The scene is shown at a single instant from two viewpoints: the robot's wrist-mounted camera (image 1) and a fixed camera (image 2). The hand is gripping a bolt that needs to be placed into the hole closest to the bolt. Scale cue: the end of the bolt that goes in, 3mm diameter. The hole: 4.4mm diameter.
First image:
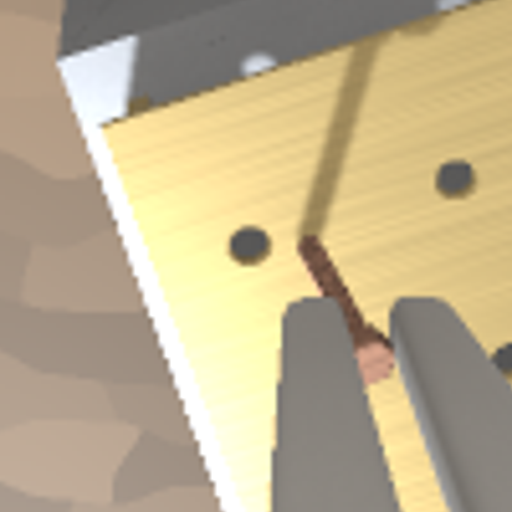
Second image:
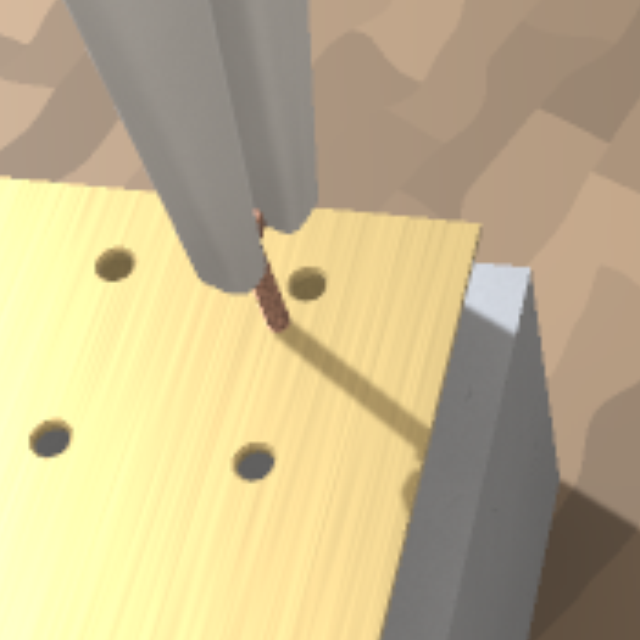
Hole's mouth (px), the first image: (249, 246)
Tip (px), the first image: (308, 246)
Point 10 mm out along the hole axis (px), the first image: (260, 291)
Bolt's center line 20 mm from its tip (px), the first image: (361, 343)
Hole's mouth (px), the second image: (308, 284)
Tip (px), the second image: (279, 322)
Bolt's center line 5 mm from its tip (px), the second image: (271, 301)
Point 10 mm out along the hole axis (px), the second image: (296, 234)
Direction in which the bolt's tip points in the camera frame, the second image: [0.11, 0.68, 0.72]
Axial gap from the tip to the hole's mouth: 0.7 mm
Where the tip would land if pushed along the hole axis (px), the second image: (280, 326)
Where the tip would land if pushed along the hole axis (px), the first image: (307, 242)
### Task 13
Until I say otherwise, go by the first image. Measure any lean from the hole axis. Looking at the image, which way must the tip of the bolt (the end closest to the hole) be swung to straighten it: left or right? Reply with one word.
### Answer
right
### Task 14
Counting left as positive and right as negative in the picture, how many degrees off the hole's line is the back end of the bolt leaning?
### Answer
-5.7°
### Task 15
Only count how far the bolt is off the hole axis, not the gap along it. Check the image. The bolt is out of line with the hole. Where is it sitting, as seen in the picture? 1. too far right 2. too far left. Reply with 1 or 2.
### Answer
1
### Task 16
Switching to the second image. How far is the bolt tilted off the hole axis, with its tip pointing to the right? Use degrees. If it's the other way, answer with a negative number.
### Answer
3.8
